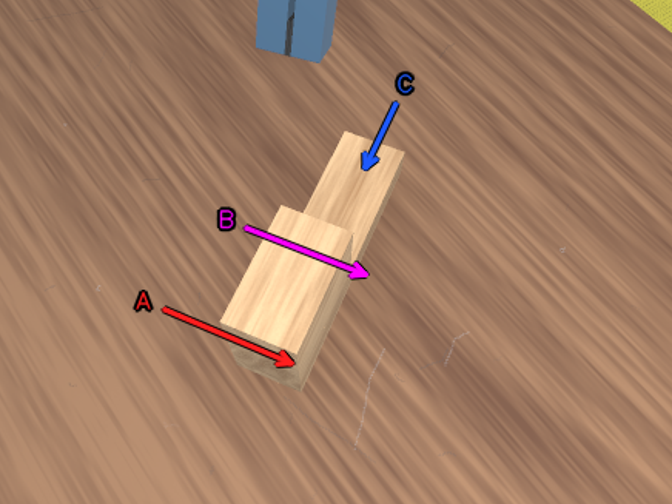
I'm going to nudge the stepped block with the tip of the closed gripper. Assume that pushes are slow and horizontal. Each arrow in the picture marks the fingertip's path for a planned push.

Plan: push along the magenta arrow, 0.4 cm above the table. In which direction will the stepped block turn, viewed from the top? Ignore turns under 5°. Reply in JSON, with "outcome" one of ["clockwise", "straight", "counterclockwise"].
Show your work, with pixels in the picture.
The push goes from [246, 228] to [365, 274].
In the picture, it goes mostly right.
The center of mass is at [308, 272]. Projected to the push's height, it's at [309, 288].
The push's line passes above the center of mass.
Pushing right, above the center of mass, turns it clockwise.
Answer: {"outcome": "clockwise"}
